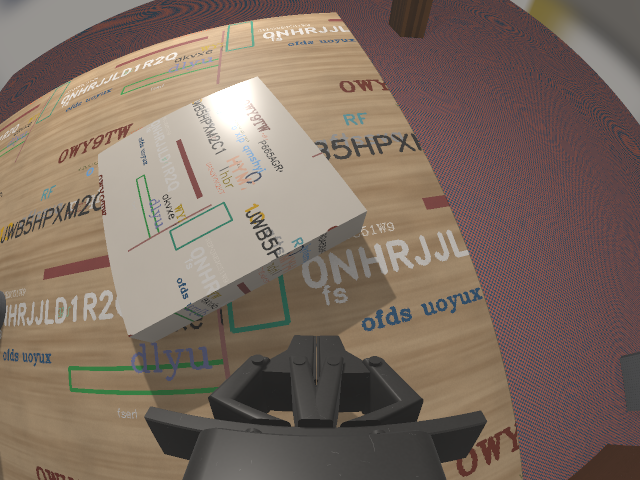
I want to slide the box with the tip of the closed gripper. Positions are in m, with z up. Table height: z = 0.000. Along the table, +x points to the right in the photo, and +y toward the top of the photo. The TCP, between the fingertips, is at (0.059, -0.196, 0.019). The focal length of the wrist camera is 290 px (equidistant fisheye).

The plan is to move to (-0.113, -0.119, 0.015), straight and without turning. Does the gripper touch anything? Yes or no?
Yes

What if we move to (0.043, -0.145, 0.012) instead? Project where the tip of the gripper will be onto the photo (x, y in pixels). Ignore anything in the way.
(286, 253)

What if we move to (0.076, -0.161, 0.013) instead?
(350, 283)
